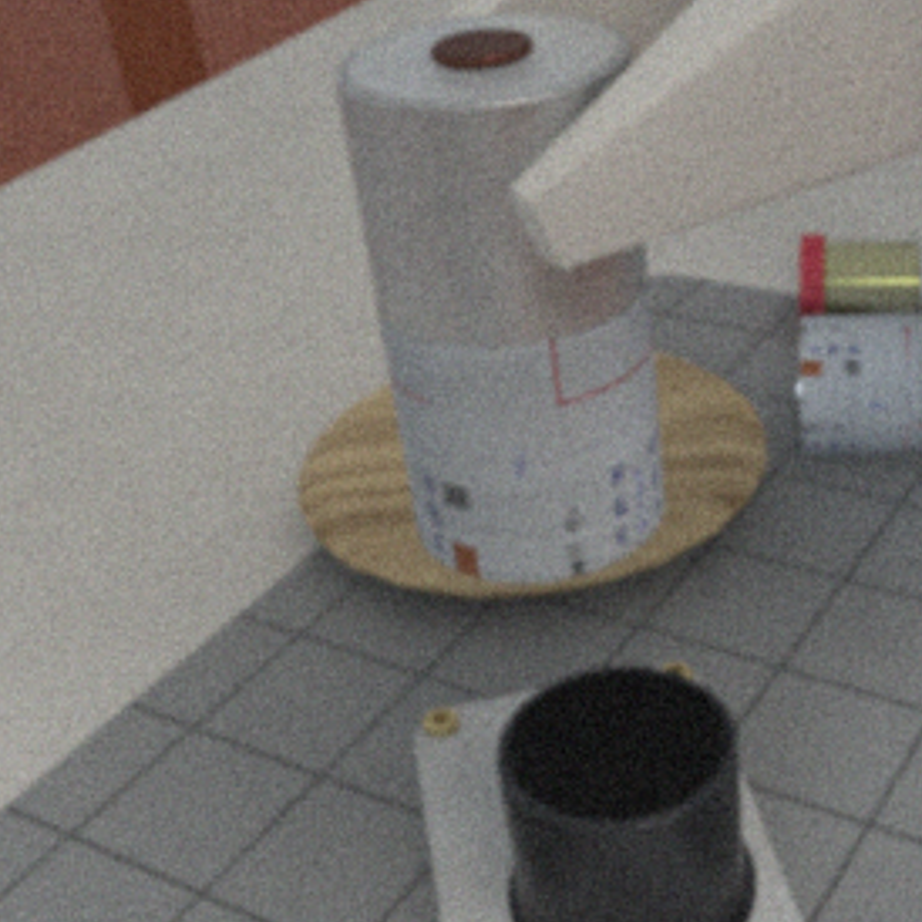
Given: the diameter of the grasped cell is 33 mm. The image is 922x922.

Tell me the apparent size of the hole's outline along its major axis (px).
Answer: 222 px
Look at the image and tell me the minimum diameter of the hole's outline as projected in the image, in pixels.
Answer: 150 px
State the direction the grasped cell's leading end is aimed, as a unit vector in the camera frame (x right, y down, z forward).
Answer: [0.07, 0.82, 0.57]
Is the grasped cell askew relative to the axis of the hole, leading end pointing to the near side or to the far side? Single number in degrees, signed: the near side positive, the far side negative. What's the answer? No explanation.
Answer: 0
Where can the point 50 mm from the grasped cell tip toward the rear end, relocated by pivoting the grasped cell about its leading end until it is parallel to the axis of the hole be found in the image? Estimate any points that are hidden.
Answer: (495, 150)
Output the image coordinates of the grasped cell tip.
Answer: (541, 511)
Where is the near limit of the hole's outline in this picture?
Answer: (627, 820)
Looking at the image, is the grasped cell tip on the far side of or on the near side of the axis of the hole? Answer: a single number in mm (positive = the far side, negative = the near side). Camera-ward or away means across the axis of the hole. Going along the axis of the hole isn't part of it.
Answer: -3.0
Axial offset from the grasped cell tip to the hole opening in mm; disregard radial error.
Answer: 44.9 mm
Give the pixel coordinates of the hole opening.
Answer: (617, 741)
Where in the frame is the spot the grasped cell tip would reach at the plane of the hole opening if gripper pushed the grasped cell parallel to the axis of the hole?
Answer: (573, 760)
